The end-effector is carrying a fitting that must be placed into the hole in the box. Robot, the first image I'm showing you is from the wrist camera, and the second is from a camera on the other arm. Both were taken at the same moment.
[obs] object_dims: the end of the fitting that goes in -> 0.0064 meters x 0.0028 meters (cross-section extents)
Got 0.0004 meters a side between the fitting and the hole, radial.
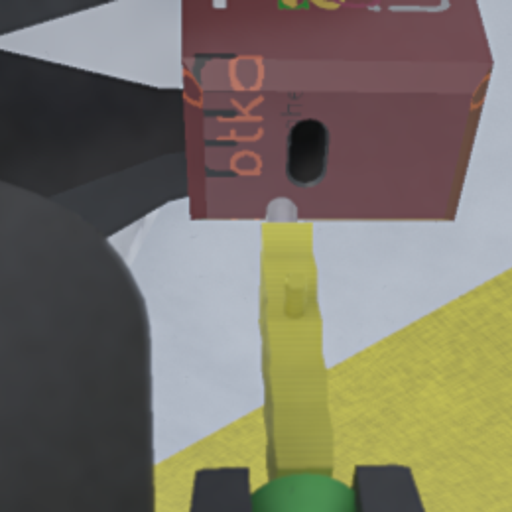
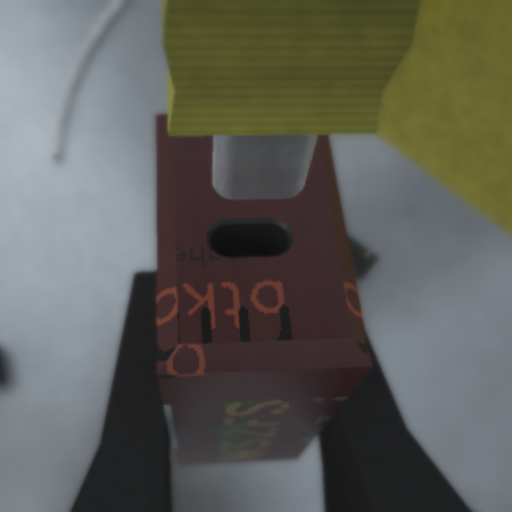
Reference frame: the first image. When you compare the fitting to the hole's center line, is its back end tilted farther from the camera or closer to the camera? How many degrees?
0°
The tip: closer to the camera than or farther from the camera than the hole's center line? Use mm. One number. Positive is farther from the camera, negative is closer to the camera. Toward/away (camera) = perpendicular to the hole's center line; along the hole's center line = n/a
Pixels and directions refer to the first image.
-1.1
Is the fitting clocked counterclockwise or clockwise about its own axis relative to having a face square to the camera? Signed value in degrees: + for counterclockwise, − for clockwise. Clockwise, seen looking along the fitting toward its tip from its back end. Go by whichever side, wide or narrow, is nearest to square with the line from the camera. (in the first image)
-6
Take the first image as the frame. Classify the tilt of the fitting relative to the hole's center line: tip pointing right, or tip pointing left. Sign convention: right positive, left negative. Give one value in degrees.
0
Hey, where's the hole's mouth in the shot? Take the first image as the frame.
(307, 154)
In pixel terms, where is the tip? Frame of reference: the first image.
(280, 224)
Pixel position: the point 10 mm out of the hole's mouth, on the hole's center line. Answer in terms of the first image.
(314, 222)
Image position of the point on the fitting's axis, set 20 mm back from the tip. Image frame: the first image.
(292, 389)
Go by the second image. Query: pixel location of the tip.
(257, 184)
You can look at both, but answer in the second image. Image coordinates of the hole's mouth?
(250, 237)
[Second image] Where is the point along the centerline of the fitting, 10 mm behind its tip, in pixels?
(277, 56)
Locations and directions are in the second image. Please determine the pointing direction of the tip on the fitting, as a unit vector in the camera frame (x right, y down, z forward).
[-0.05, 0.42, 0.91]
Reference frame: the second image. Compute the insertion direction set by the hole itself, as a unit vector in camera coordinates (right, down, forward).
[-0.04, 0.42, 0.91]
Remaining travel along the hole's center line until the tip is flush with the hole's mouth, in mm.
11.2 mm
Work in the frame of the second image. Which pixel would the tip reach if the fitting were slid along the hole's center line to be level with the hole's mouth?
(245, 269)
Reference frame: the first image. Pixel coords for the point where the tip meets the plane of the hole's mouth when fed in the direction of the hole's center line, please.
(274, 148)
